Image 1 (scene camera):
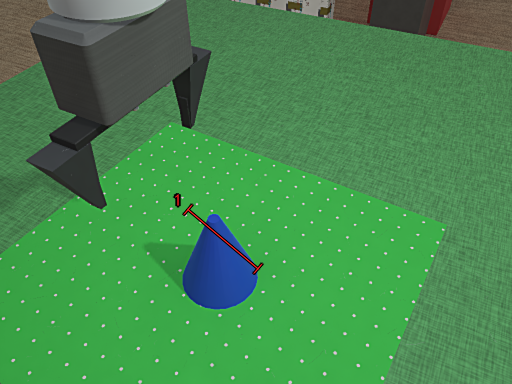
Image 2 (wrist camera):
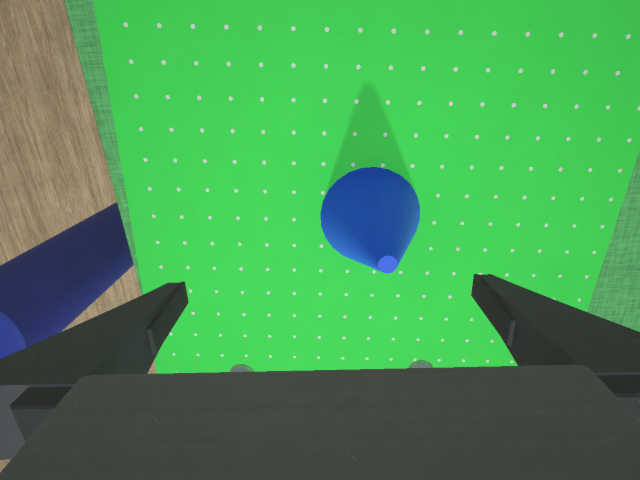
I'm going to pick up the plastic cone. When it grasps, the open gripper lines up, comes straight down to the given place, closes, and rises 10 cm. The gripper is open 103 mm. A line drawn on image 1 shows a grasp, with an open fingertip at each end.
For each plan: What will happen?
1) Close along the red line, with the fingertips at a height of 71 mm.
It's held firmly, and lifts cleanly.
